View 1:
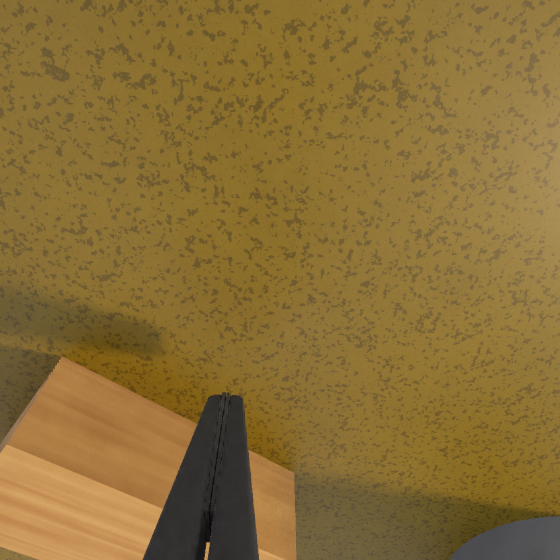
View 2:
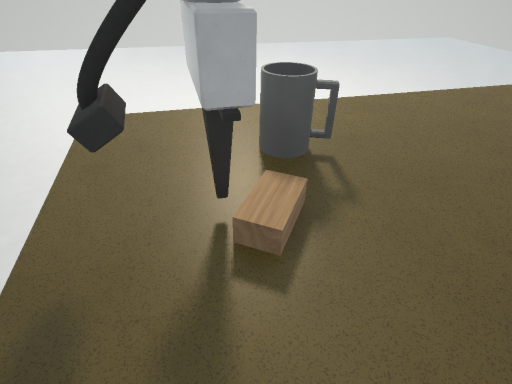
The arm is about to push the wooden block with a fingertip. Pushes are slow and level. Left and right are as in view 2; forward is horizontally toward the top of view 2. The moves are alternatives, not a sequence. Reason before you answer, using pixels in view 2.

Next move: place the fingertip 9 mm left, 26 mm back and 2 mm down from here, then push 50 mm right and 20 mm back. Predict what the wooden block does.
Center of mass: [272, 208]
Path: [209, 214] to [264, 229]
Looking along the push, its line passes 32 mm right of the center of mass.
Pushing on the right turns it counterclockwise.
Answer: It slides, and turns counterclockwise by about 30° (seen from above).

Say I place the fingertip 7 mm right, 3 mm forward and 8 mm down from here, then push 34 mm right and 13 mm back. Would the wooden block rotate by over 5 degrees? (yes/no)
Center of mass: [272, 208]
Path: [229, 201] to [262, 209]
Looking along the push, its line passes 1 mm left of the center of mass.
That leaves almost no lever to turn it.
Answer: no

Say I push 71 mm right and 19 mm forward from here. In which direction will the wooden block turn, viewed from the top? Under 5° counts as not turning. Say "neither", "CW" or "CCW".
Center of mass: [272, 208]
Path: [222, 196] to [292, 186]
Looking along the push, its line passes 27 mm left of the center of mass.
Pushing on the left turns it clockwise.
Answer: CW

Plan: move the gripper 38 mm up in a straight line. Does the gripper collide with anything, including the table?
Path of the gripper's tip: [222, 196] to [220, 162]
Height above the table: 17 mm to 55 mm
Nothing is in the way.
Answer: No.

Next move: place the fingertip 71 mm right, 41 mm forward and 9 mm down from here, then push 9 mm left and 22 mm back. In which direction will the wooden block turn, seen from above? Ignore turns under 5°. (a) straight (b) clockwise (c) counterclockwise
Center of mass: [272, 208]
Path: [289, 182] to [282, 193]
The line of the push goes through the center of mass.
That leaves almost no lever to turn it.
Answer: a
